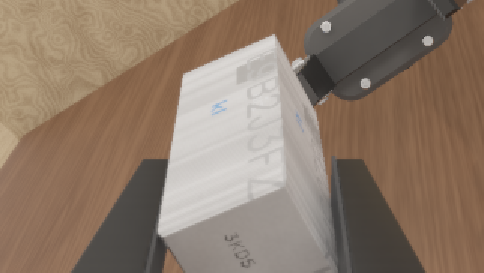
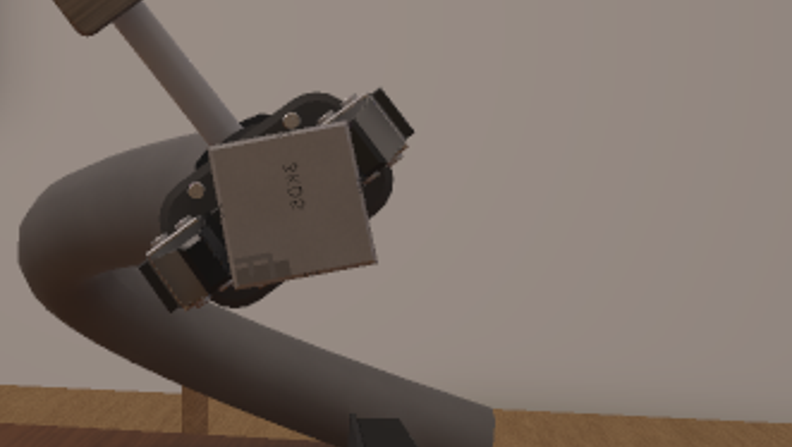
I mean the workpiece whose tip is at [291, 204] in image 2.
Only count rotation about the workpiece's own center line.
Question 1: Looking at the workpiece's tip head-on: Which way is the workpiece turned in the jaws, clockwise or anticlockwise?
Clockwise

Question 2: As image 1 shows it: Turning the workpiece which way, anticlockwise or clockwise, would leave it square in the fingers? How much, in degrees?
Clockwise, 25.4 degrees

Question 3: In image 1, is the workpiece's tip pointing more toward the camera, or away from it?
Away

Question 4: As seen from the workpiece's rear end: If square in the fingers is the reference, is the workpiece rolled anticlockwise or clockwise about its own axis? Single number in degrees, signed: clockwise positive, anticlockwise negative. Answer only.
-25.4

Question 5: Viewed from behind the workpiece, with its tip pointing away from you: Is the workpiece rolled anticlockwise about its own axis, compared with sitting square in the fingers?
Yes

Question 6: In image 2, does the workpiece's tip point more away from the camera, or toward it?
Toward
